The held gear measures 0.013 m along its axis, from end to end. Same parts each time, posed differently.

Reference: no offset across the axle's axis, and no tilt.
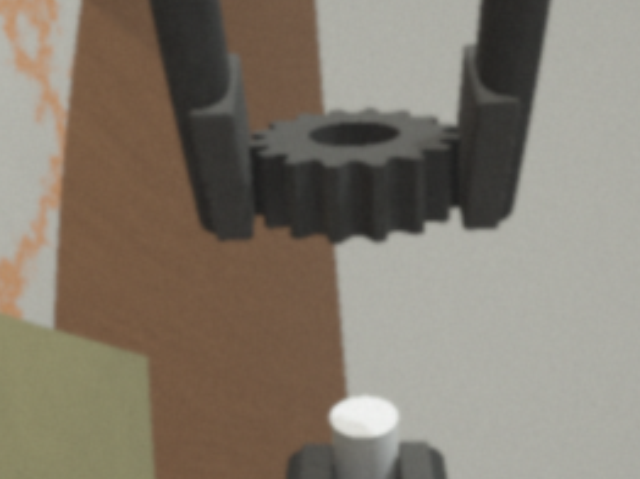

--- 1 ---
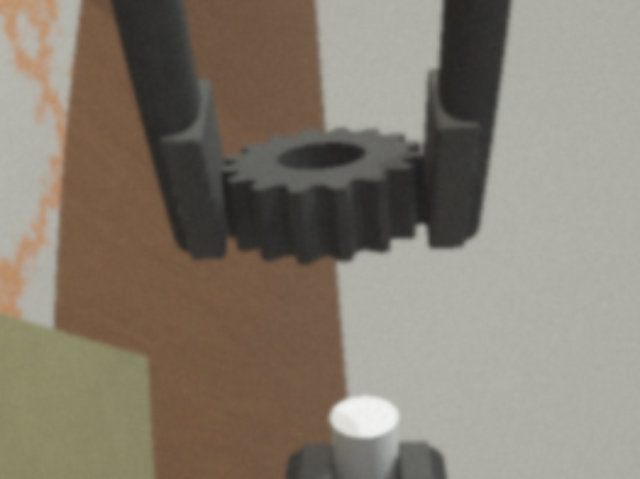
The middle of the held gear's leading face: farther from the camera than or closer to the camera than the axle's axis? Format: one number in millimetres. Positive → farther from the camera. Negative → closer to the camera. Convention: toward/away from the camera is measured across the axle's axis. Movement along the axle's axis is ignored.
2.6
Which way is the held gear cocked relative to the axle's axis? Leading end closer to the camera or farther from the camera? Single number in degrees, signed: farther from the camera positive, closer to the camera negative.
0.2
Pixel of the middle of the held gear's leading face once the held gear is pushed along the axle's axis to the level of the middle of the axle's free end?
[337, 410]
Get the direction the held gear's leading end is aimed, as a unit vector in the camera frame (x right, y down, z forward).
[0.07, 0.92, 0.39]

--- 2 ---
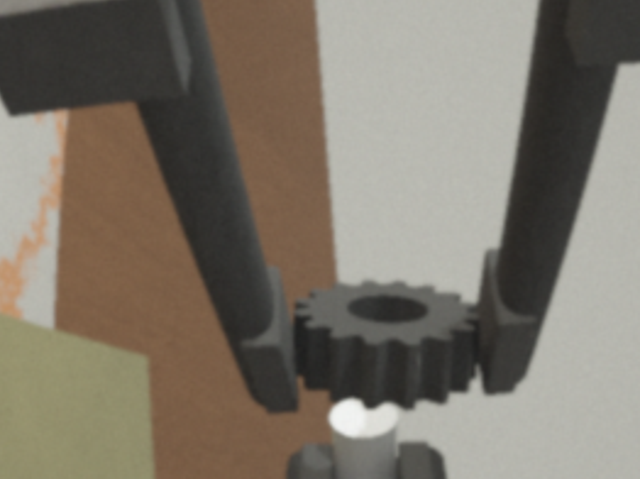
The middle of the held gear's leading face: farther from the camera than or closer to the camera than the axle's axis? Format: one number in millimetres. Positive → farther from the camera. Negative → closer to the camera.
-0.1
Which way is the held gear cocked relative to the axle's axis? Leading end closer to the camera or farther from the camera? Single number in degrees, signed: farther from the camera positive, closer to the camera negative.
-8.8
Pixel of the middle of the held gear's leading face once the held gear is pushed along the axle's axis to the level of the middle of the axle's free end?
[385, 416]
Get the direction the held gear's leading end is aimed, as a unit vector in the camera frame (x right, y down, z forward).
[-0.03, 0.97, 0.24]

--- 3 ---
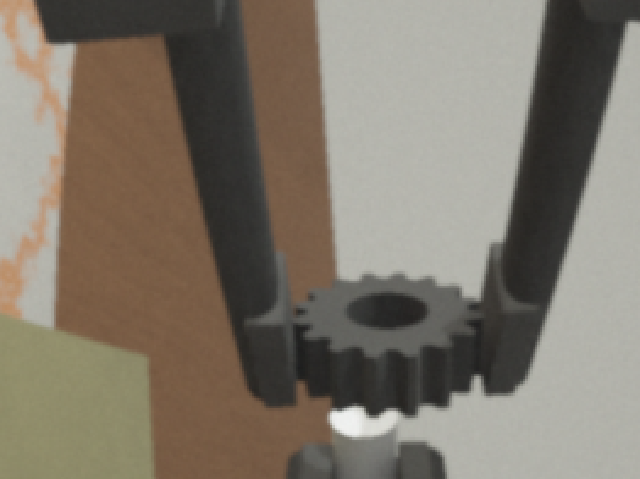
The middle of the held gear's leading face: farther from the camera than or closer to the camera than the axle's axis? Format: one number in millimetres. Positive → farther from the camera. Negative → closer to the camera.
-0.1
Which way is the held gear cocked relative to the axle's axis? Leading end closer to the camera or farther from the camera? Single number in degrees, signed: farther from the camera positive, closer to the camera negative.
-2.6
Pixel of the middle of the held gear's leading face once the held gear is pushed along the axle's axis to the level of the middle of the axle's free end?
[388, 416]
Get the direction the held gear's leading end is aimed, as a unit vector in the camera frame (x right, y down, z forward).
[0.02, 0.94, 0.34]
